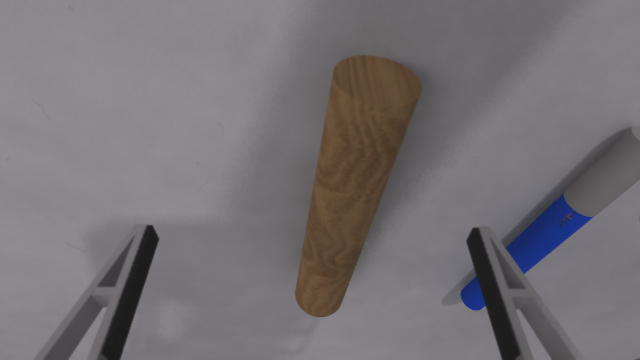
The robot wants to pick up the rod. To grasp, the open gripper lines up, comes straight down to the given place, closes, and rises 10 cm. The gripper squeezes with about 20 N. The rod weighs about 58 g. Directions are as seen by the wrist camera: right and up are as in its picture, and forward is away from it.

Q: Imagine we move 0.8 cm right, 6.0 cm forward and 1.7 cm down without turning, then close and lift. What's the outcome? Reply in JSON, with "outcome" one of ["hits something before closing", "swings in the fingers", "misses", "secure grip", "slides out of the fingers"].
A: {"outcome": "slides out of the fingers"}

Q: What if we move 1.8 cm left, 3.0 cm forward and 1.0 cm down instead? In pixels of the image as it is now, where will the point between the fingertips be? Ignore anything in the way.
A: [268, 248]

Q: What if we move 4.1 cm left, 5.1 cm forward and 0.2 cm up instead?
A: [221, 213]

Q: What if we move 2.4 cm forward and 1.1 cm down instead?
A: [314, 253]
